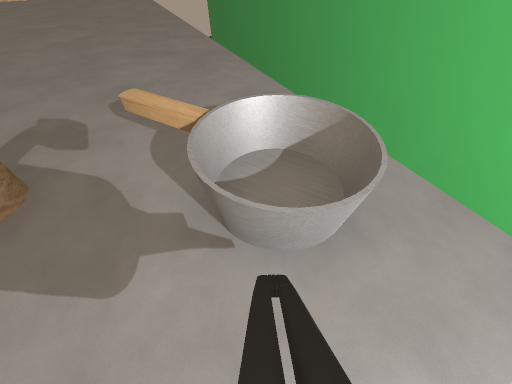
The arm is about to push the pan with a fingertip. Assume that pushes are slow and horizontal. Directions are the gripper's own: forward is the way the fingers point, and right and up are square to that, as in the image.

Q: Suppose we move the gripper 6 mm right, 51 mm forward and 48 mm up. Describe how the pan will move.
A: It slides along with almost no turn.

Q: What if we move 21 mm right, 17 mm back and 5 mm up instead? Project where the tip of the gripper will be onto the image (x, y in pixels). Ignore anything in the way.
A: [317, 283]

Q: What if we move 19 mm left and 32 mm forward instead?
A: [241, 256]

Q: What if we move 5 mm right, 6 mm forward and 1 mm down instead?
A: [280, 274]

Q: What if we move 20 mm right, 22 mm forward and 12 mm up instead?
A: [299, 243]

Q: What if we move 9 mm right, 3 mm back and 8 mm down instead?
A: [288, 294]

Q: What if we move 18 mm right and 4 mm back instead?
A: [306, 280]
